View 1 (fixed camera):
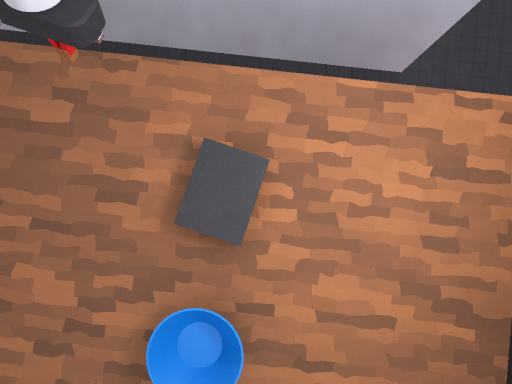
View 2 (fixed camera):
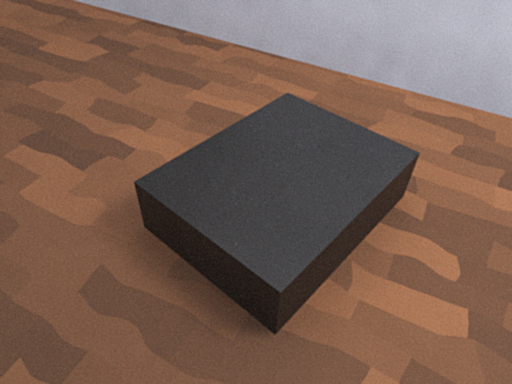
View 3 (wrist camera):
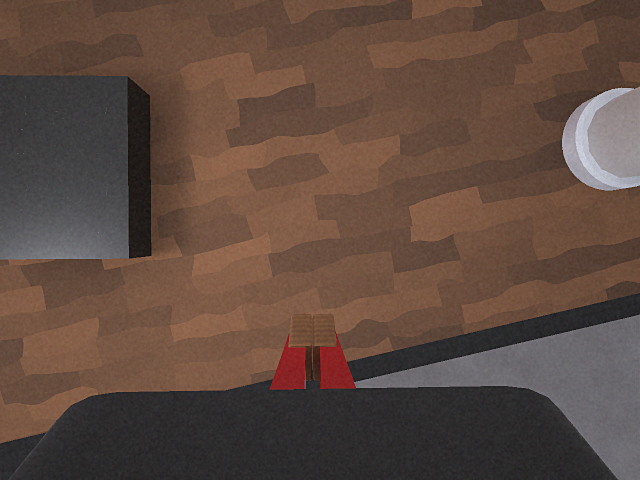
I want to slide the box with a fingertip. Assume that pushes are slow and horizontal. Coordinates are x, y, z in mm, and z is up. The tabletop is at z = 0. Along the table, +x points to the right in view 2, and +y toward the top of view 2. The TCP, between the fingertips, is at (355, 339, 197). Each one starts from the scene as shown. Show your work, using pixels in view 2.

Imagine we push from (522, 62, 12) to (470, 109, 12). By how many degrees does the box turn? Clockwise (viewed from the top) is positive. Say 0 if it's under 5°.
Center of mass: (282, 189)
Path: (425, 291) to (321, 226)
Looking along the push, its line passes 3 mm left of the center of mass.
That leaves almost no lever to turn it.
Answer: 0

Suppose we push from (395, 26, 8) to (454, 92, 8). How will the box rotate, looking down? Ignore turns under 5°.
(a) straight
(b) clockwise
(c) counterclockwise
Center of mass: (282, 189)
Path: (187, 355) to (296, 252)
Looking along the push, its line passes 34 mm right of the center of mass.
Pushing on the right turns it counterclockwise.
Answer: c

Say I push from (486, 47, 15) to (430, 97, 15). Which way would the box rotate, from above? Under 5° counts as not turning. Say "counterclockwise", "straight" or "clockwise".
Center of mass: (282, 189)
Path: (366, 312) to (258, 236)
Looking along the push, its line passes 38 mm left of the center of mass.
Pushing on the left turns it clockwise.
Answer: clockwise

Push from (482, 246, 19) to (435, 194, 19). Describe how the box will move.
Center of mass: (282, 189)
Path: (317, 104) to (265, 137)
Looking along the push, its line passes 48 mm right of the center of mass.
Pushing on the right turns it counterclockwise.
Answer: It slides, and turns counterclockwise by about 15° (seen from above).

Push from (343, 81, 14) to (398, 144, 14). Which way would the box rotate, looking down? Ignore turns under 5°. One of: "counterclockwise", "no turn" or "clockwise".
Center of mass: (282, 189)
Path: (106, 256) to (212, 184)
Looking along the push, its line passes 43 mm left of the center of mass.
Pushing on the left turns it clockwise.
Answer: clockwise

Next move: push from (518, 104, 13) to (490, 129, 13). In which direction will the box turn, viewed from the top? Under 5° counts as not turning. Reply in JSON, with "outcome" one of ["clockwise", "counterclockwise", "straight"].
Center of mass: (282, 189)
Path: (398, 233) to (347, 204)
Looking along the push, its line passes 25 mm right of the center of mass.
Pushing on the right turns it counterclockwise.
Answer: {"outcome": "counterclockwise"}
